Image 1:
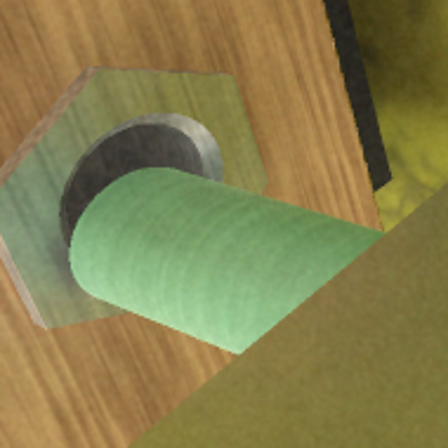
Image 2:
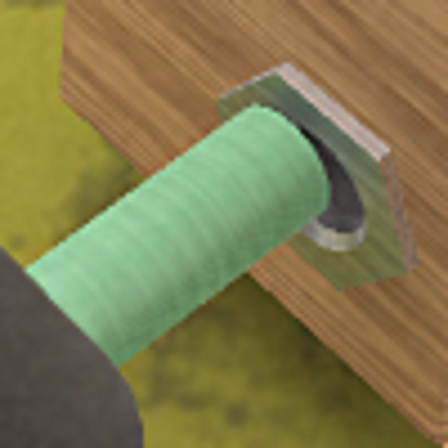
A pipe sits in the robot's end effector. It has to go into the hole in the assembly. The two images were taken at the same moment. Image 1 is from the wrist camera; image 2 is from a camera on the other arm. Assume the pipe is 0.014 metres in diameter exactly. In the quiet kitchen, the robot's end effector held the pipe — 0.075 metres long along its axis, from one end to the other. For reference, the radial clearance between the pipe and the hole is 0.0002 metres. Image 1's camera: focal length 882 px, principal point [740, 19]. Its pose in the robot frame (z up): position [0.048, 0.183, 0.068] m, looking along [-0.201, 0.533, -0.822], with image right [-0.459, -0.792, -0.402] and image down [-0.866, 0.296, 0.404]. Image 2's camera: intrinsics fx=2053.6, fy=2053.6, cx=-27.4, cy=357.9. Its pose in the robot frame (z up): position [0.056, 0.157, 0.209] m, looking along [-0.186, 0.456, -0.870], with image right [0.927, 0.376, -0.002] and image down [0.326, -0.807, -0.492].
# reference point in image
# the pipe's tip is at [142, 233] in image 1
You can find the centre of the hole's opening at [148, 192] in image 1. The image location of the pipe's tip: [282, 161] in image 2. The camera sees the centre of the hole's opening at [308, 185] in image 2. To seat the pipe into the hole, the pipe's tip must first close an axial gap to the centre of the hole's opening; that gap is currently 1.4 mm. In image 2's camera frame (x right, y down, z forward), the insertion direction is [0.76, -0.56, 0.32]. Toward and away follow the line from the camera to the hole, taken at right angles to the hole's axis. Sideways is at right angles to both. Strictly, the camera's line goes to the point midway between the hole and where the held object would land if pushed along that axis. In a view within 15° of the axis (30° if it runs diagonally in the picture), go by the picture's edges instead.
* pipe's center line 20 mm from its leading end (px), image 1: [279, 281]
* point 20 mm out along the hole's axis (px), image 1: [283, 236]
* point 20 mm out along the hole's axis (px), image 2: [173, 287]
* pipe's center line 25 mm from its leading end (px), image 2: [111, 289]
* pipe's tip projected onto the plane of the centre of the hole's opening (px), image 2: [291, 154]
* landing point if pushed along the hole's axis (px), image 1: [133, 230]
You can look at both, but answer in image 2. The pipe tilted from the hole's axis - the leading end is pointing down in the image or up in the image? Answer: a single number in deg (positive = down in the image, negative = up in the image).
0
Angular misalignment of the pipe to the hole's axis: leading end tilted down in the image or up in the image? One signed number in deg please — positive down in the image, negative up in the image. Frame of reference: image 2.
0
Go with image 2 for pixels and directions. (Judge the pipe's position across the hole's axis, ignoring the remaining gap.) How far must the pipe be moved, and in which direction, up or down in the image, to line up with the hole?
4 mm down
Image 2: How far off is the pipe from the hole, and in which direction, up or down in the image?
4 mm up
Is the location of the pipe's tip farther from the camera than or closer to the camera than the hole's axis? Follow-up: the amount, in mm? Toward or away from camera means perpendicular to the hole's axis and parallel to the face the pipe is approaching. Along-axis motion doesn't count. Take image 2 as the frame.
closer, 1 mm
